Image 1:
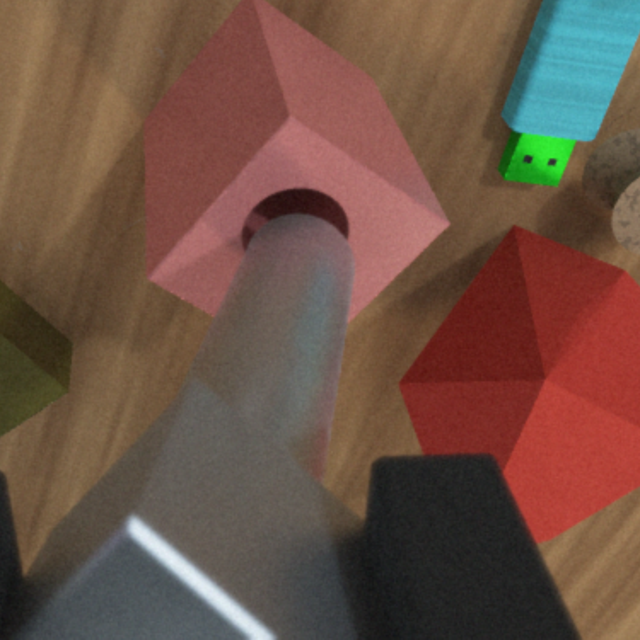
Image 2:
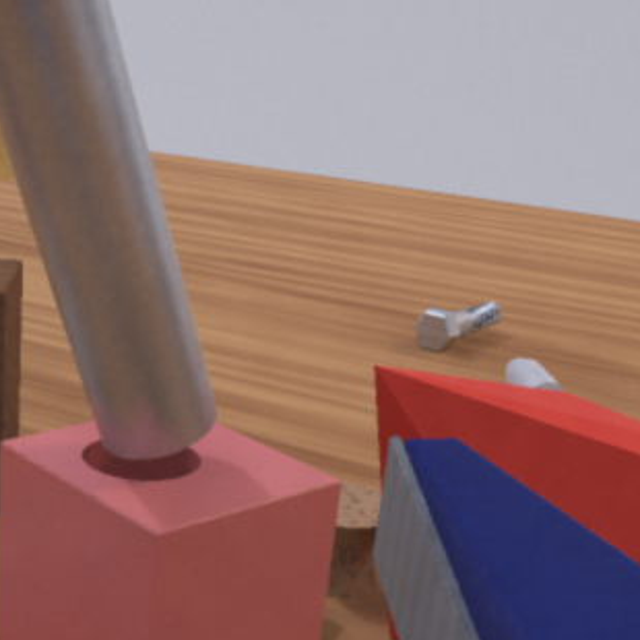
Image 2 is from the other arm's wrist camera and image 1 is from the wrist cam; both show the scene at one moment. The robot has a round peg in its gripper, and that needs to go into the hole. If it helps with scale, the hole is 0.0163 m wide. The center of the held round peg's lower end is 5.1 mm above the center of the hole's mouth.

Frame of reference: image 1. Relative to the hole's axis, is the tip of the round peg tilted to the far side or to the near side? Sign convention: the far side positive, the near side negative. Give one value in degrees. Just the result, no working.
18

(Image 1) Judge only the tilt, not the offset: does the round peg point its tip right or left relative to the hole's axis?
right

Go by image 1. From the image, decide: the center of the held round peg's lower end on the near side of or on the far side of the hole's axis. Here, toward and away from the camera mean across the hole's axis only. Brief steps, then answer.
Image 1: tip at (299, 265), hole at (295, 234)
Image 2: tip at (158, 423), hole at (141, 457)
Let g be the gap along the axis, d the offset away from image 1's camera, and s the offset to the right in image 1
s ≈ -0.5 mm
In image 1 it looks 4.6 mm out along the axis: 0.58 g + 0.81 d = 4.6
In image 2 it looks 4.6 mm out along the axis: 0.93 g + 0.01 d + 0.37 s = 4.6
Solving: g = 5.1 mm, d = 2.0 mm
=> far side

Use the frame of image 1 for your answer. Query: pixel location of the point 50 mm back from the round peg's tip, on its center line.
(240, 458)

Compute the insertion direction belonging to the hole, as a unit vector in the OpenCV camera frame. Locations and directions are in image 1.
[-0.05, -0.47, 0.88]

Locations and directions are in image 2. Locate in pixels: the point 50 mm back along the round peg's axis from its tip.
(50, 58)

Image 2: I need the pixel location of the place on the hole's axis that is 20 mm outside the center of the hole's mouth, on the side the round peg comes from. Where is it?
(150, 314)

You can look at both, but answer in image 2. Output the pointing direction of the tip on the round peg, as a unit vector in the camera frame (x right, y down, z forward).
[0.27, 0.79, 0.55]

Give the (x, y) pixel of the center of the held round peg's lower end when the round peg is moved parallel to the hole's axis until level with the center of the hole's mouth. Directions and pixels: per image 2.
(156, 459)

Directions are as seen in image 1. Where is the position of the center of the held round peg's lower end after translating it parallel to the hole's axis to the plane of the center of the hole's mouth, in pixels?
(294, 245)
